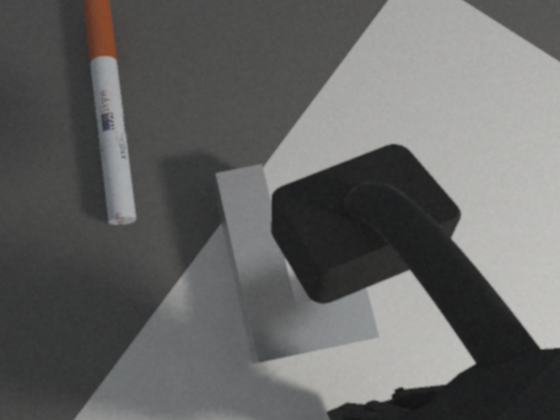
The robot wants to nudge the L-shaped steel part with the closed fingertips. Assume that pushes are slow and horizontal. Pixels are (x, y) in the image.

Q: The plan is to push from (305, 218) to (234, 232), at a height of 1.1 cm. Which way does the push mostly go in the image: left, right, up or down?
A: left

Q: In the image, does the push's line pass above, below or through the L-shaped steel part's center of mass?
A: Above it

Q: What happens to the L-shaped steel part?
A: It slides, and turns counterclockwise by about 35° (seen from above).
